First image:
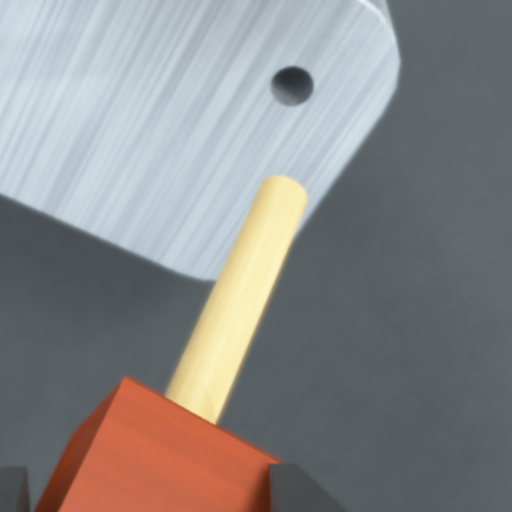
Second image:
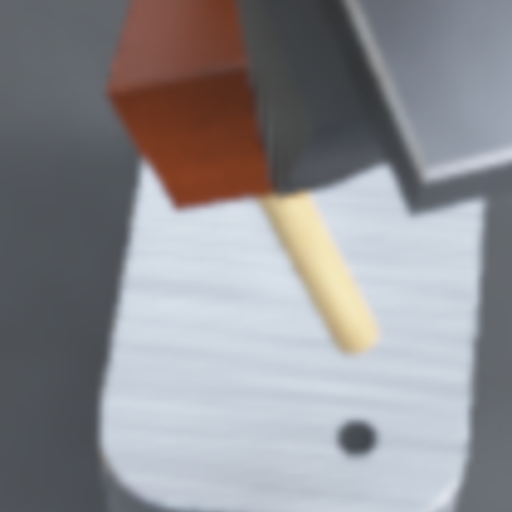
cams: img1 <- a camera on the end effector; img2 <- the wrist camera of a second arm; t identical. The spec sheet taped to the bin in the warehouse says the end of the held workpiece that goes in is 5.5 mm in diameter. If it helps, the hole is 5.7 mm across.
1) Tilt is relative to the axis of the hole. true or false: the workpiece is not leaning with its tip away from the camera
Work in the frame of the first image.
true

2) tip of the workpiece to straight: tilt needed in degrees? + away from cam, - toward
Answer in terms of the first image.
+14.8°

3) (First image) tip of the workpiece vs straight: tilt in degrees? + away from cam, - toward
-14.8°

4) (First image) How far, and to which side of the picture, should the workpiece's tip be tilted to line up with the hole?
19.6° to the left

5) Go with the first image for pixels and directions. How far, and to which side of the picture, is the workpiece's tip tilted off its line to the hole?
19.6° to the right

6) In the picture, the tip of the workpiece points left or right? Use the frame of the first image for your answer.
right

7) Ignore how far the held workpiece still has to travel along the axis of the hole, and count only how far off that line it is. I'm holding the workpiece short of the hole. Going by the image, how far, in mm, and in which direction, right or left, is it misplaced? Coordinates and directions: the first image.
2 mm, left

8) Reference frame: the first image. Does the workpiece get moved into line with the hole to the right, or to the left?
right

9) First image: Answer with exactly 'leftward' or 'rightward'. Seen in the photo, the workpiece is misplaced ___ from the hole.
leftward

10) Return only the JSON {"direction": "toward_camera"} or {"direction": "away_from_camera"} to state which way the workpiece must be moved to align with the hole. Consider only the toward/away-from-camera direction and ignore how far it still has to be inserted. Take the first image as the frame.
{"direction": "toward_camera"}

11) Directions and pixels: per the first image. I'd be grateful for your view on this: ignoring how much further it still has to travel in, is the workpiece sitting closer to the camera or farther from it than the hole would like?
farther

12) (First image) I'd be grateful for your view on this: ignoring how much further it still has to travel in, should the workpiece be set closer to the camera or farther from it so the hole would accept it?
closer
